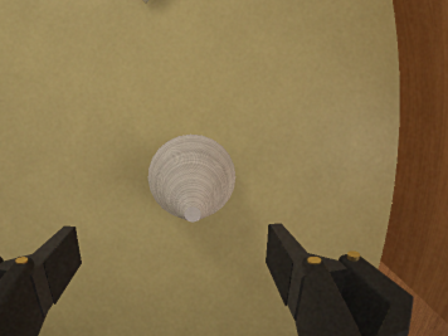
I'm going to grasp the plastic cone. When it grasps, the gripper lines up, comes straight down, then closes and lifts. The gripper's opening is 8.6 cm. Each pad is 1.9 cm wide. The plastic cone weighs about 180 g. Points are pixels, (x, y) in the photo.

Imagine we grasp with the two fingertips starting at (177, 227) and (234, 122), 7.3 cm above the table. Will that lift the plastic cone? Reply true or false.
true
